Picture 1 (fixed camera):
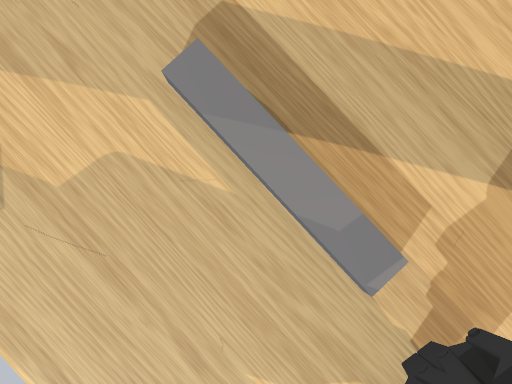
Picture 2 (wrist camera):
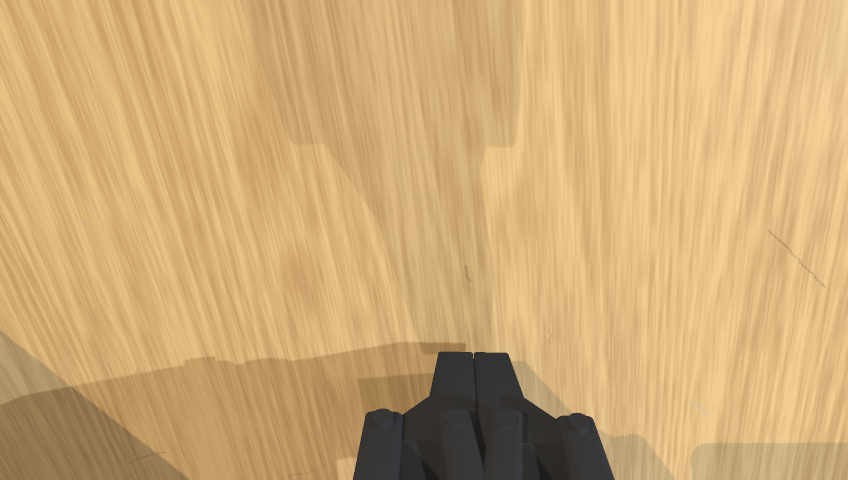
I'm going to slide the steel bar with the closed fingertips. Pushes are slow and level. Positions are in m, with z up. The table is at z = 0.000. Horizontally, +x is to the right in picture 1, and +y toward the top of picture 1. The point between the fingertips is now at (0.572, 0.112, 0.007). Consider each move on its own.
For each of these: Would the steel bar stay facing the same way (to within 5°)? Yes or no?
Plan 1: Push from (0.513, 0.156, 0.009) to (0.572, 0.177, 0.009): No
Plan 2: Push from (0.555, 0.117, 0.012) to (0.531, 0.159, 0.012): Yes
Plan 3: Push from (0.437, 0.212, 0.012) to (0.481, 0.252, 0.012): No
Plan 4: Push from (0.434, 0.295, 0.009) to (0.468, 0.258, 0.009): Yes
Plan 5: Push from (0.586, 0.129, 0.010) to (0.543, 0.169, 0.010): Yes
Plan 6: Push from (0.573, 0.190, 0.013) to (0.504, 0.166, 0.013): No
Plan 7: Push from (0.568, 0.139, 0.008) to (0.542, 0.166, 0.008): Yes
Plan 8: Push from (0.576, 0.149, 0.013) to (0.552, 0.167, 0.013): Yes
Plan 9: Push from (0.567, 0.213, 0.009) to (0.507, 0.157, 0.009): No
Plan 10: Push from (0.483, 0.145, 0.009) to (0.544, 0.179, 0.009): No
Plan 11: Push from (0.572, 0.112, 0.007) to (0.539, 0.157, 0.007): Yes
